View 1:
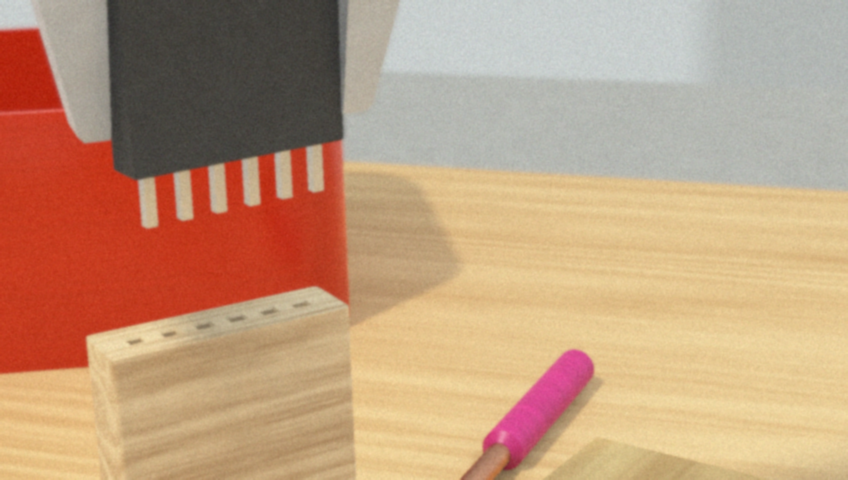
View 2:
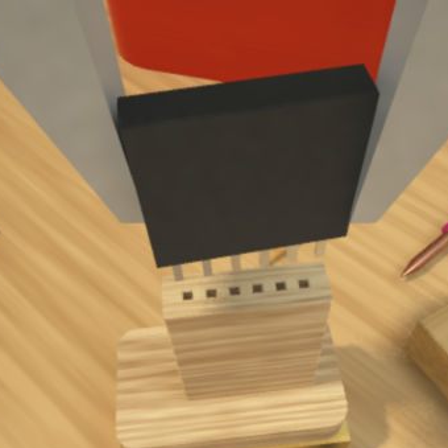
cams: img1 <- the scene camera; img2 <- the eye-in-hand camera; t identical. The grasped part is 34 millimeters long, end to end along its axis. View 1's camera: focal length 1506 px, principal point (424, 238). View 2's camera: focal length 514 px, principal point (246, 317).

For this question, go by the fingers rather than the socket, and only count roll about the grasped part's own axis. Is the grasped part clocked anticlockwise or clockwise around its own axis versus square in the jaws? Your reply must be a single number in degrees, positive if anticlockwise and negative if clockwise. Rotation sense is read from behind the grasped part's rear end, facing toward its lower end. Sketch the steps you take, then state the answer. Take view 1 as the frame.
Across its lower end, its midline runs from (144, 226) to (320, 189)
Square in the fingers, that would run from (137, 221) to (329, 193)
So it's rolled about 11° anticlockwise
Final answer: 11
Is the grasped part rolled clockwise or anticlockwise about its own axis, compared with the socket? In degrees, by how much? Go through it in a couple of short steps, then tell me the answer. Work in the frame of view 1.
Across its lower end, its midline runs from (144, 226) to (320, 189)
Matched to the socket, that would run from (141, 224) to (324, 190)
So it's rolled about 5° anticlockwise
Final answer: anticlockwise, 5°
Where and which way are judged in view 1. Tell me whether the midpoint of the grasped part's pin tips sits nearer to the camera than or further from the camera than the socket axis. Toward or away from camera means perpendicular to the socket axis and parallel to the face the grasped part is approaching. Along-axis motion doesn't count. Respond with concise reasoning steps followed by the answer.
View 1: lower end at (236, 207), socket at (220, 321)
View 2: lower end at (249, 265), socket at (245, 289)
Let g be the gap along the axis, d the offset away from view 1's camera, and s the offset to the right in view 1
s ≈ 3.3 mm
In view 1 it looks 15.2 mm out along the axis: 0.94 g + 0.35 d = 15.2
In view 2 it looks 4.1 mm out along the axis: 0.58 g + 0.78 d - 0.24 s = 4.1
Solving: g = 19.1 mm, d = -8.0 mm
Final answer: nearer
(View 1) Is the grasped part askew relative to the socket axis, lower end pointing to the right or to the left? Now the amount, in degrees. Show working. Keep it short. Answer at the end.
Lower end at (236, 207)
20 mm back along its center line: (226, 60)
If it were straight, that would be at (225, 60)
The difference has a component of 0.7 px to the right
At about 7.71 px/mm, that's 0.7 / 7.71 = 0.1 mm
Its rear end leans asin(0.1 / 20) = 0° that way
Final answer: 0°
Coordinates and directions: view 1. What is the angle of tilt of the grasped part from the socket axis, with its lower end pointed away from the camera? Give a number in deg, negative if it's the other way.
1
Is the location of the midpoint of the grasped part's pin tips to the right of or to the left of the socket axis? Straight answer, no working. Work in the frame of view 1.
right
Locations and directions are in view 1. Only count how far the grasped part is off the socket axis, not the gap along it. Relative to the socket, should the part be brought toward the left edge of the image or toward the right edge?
It should be brought toward the left edge.
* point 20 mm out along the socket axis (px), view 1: (210, 187)
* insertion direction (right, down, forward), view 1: [0.03, 0.95, 0.30]
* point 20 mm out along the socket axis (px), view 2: (244, 226)
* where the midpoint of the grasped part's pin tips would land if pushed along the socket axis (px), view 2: (250, 321)
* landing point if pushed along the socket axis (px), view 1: (245, 339)
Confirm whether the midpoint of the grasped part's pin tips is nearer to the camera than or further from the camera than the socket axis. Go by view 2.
nearer
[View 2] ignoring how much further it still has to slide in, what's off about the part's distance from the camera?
it's too close
